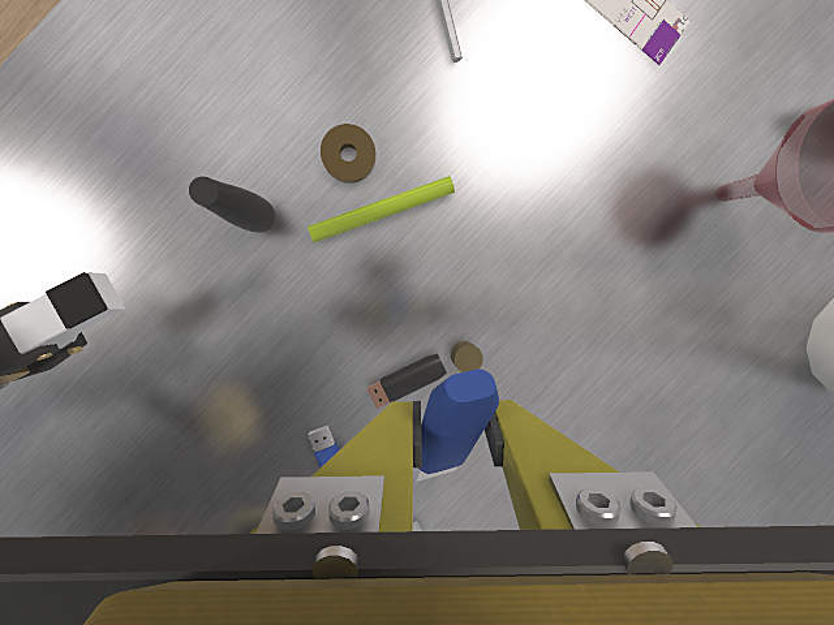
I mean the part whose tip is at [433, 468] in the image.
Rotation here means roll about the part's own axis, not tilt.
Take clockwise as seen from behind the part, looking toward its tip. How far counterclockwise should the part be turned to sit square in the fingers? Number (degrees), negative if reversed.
-17
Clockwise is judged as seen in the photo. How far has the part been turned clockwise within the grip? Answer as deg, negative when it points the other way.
-17
